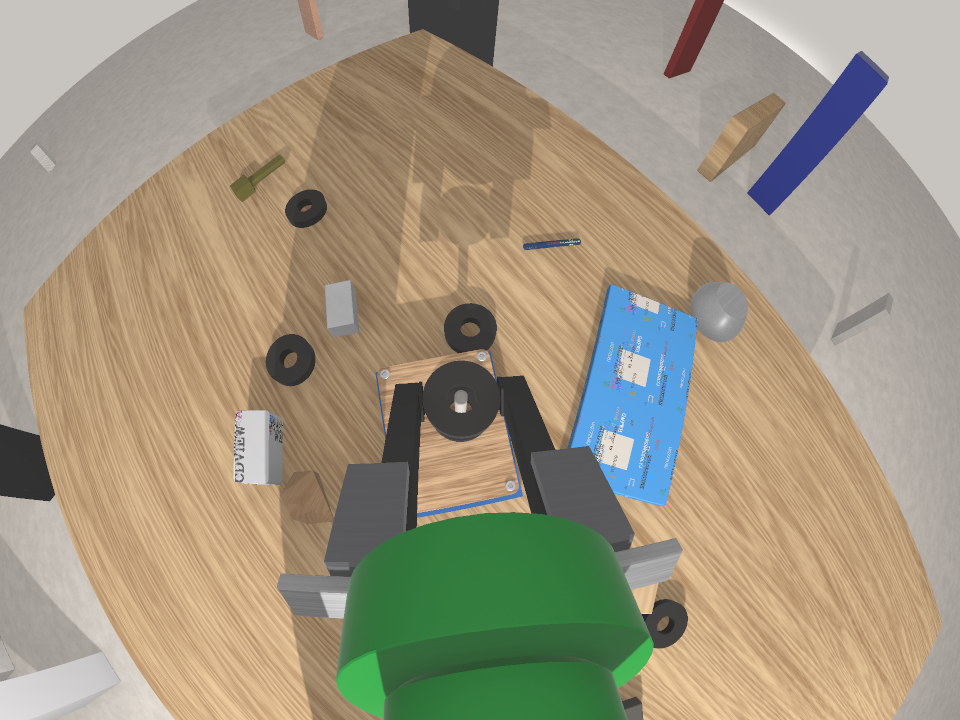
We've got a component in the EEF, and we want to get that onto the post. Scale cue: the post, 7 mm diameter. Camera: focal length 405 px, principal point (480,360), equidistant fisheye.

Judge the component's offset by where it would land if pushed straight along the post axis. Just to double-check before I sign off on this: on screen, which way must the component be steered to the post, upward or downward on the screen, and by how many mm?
Upward, 3.8 mm
